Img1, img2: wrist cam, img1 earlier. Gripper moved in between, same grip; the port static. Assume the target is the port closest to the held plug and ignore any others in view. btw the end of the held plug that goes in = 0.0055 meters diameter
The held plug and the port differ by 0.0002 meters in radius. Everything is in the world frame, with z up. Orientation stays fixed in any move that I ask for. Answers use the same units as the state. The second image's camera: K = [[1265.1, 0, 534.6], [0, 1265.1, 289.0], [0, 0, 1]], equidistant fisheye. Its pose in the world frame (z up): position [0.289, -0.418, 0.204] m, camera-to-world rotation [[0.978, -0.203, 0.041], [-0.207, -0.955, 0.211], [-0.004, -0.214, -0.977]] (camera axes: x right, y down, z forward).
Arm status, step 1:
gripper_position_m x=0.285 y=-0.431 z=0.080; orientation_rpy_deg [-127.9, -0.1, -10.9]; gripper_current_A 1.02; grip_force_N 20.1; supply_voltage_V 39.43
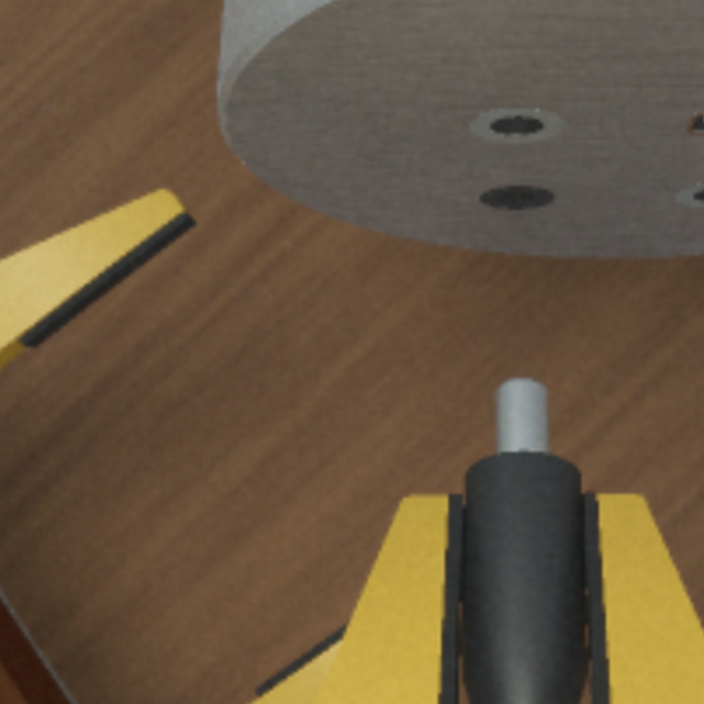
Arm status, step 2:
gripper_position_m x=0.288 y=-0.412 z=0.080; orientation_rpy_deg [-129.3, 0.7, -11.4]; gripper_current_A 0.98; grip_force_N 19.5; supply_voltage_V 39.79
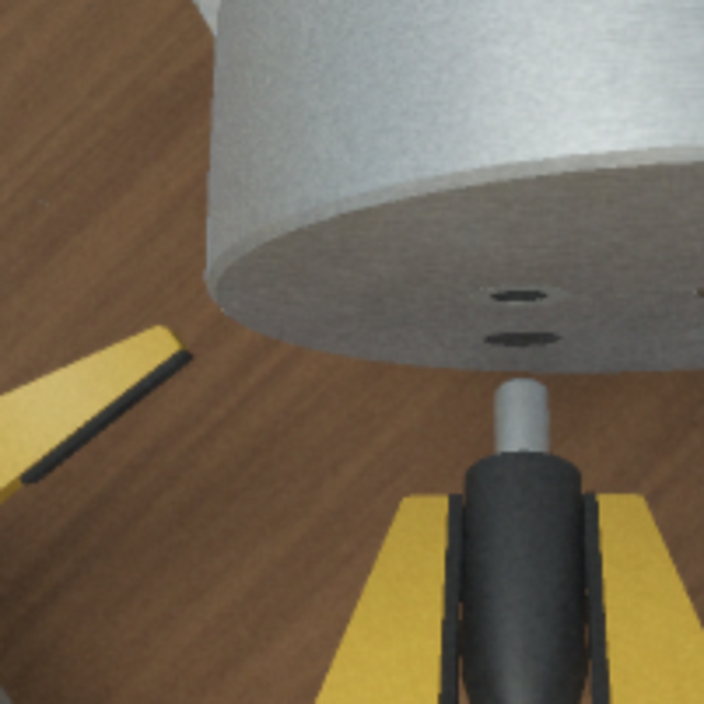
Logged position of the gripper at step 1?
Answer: x=0.285 y=-0.431 z=0.080
